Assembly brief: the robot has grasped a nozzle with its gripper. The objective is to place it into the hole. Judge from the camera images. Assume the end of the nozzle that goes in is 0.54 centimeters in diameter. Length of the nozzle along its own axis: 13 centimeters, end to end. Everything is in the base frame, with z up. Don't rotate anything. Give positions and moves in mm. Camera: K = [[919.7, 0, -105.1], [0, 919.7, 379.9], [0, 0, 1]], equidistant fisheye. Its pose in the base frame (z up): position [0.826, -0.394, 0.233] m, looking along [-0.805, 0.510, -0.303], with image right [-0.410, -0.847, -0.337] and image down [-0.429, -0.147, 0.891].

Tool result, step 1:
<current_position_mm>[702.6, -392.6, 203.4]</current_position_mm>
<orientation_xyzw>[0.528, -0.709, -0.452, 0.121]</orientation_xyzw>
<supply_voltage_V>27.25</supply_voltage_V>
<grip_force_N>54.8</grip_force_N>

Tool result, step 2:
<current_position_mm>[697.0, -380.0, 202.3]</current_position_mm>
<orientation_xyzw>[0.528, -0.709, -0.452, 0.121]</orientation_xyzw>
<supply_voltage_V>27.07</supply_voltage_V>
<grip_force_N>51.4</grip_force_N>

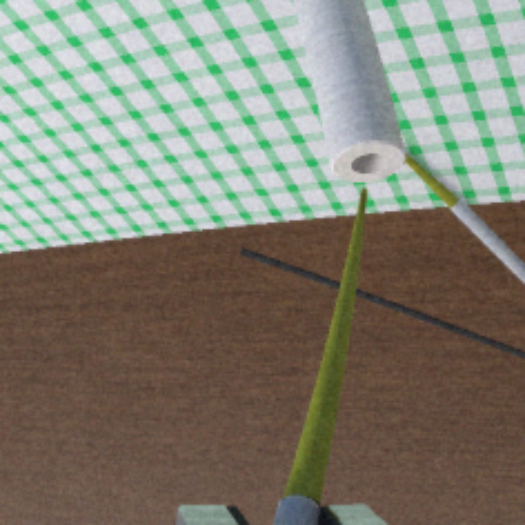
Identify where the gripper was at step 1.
[702.6, -392.6, 203.4]
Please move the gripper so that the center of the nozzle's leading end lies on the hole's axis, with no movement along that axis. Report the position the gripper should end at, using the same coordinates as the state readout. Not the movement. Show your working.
Now at [697.0, -380.0, 202.3]
Move by [3.8, -1.3, 0.2]
x: 697.0 + 3.8 = 700.8
y: -380.0 - 1.3 = -381.3
z: 202.3 + 0.2 = 202.5
=> [700.8, -381.3, 202.5]
